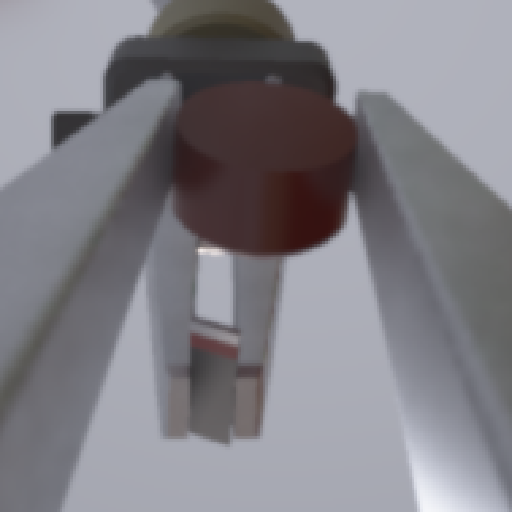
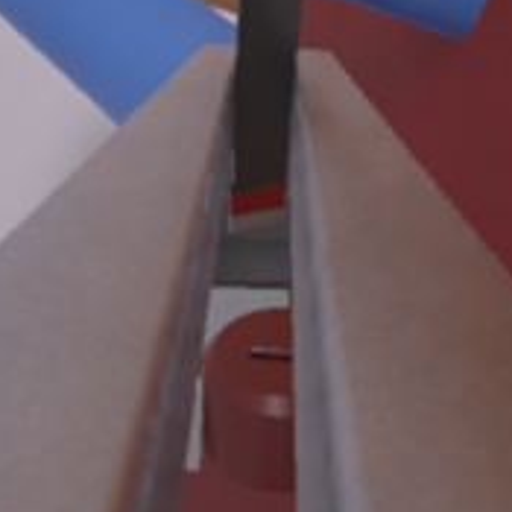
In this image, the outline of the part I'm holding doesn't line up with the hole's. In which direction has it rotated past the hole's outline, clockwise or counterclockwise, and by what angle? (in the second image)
Counterclockwise, 22.1°.
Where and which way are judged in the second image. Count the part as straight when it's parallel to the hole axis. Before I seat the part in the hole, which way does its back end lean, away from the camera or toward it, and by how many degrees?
Toward the camera, by 26.5 degrees.
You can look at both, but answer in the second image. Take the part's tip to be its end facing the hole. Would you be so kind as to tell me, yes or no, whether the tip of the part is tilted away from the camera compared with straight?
Yes
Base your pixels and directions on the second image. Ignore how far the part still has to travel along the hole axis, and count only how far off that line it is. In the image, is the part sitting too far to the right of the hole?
No
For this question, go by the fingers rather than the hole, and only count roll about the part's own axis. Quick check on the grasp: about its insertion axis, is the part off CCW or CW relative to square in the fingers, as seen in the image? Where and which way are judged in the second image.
CCW
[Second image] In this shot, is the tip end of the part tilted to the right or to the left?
It's tilted to the left.
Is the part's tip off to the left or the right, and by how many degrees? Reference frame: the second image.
The left, 1.9°
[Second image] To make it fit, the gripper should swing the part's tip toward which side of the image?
Right
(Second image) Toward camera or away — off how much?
2 mm toward the camera.
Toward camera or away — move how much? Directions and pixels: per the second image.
2 mm away from the camera.
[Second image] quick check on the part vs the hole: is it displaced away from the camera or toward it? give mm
toward the camera, 2 mm
